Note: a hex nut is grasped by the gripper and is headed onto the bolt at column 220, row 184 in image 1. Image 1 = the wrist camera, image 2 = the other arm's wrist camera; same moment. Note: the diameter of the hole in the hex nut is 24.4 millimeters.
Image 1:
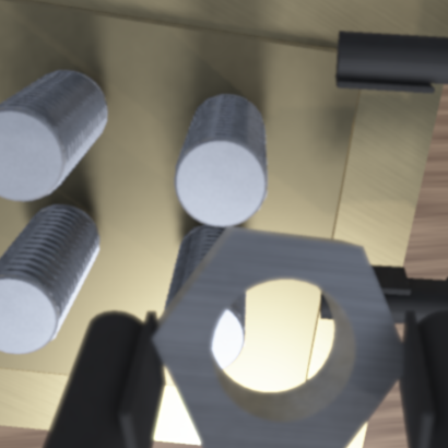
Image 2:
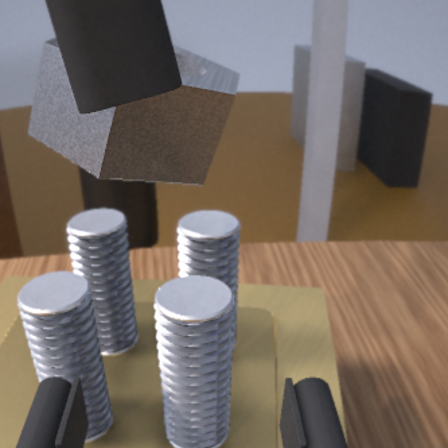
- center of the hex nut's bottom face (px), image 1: [272, 330]
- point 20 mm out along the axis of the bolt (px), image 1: [217, 210]
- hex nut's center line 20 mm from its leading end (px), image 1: [284, 350]
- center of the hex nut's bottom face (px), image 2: [126, 141]
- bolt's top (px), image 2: [194, 294]
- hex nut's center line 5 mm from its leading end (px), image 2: [131, 121]
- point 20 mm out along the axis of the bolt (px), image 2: [192, 232]
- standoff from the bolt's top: 0.050 m
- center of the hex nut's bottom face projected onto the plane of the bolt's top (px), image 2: [141, 320]
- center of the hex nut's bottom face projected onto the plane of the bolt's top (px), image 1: [268, 239]
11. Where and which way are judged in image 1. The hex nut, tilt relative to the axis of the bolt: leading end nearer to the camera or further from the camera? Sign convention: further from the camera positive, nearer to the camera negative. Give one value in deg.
+18
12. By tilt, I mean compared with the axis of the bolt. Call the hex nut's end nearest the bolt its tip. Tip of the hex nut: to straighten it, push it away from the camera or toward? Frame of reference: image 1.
Toward
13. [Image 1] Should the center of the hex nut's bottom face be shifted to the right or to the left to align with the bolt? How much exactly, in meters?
left, 0.013 m
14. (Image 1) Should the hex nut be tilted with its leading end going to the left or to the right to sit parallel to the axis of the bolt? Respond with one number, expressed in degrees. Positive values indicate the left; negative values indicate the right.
-4
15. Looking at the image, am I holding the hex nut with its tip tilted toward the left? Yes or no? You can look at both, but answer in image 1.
Yes
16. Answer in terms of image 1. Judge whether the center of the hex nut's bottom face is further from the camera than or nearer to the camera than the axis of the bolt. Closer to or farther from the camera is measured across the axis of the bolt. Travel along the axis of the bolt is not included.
further
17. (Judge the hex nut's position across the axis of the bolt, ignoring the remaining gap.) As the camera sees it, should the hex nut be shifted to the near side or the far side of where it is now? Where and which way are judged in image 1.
the near side
